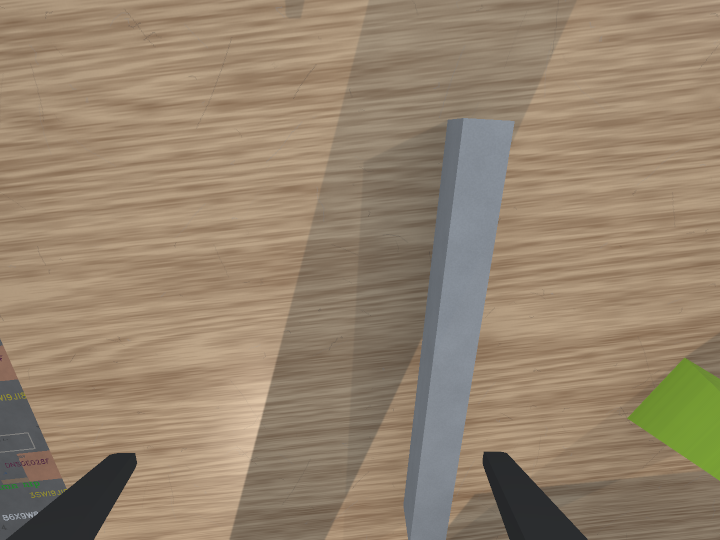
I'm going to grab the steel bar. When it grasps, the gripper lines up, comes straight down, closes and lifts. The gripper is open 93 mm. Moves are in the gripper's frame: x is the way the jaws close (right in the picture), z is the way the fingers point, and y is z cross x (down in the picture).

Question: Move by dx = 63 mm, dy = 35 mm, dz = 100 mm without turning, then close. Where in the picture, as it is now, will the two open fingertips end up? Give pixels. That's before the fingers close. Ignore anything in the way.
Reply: (360, 367) and (534, 368)

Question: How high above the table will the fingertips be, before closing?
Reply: 24 mm

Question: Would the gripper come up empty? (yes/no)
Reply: no
